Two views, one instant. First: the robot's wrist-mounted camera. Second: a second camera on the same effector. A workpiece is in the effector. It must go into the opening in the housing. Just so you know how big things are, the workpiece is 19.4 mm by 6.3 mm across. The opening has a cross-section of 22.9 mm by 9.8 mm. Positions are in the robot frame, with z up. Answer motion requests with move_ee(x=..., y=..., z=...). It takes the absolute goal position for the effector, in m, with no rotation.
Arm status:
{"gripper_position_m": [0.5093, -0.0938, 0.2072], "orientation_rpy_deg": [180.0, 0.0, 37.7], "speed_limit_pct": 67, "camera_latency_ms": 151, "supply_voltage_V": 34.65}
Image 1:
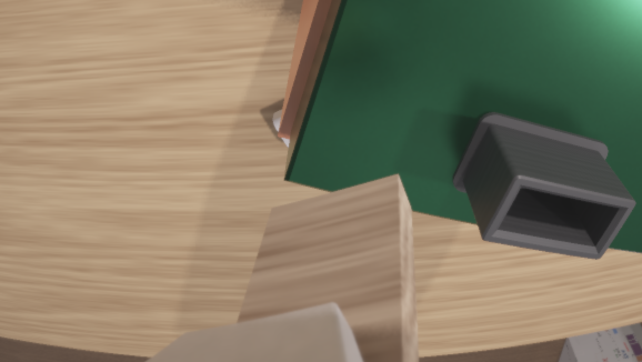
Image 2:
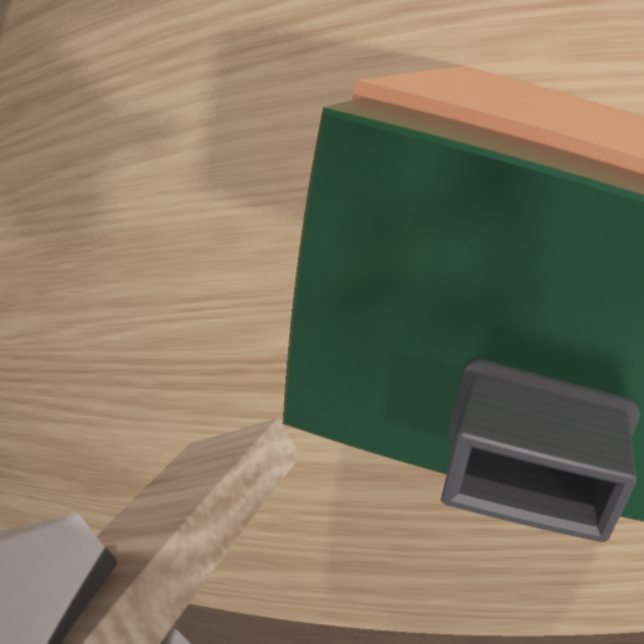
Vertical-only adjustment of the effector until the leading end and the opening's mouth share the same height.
move_ee(x=0.5093, y=-0.0938, z=0.1973)
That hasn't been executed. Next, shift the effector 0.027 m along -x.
move_ee(x=0.4823, y=-0.0938, z=0.2072)
